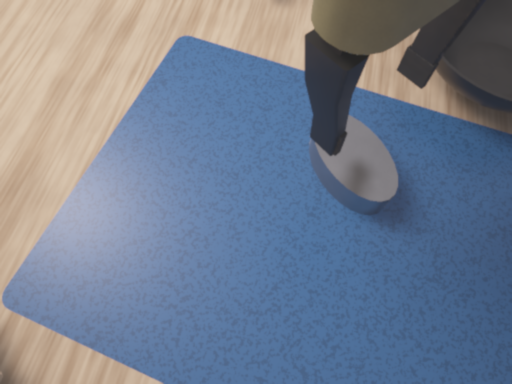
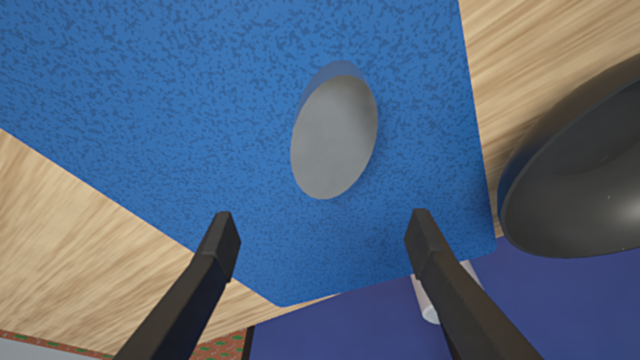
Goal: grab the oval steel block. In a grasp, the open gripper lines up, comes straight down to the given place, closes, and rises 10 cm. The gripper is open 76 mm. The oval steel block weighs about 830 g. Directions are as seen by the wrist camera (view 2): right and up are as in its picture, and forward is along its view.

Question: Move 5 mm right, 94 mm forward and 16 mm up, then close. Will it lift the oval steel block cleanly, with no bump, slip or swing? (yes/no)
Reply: no

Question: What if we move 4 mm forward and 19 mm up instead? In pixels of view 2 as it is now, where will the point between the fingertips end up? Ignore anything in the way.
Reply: (322, 182)

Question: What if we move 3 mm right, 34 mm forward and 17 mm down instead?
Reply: (326, 243)

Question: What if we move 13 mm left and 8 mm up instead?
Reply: (292, 208)

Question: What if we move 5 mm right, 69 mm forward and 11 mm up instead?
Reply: (328, 192)

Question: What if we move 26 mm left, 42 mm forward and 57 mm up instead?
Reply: (278, 120)

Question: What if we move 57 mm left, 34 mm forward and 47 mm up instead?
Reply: (223, 134)

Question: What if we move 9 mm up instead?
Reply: (322, 206)

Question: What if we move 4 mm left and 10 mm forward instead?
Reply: (313, 221)
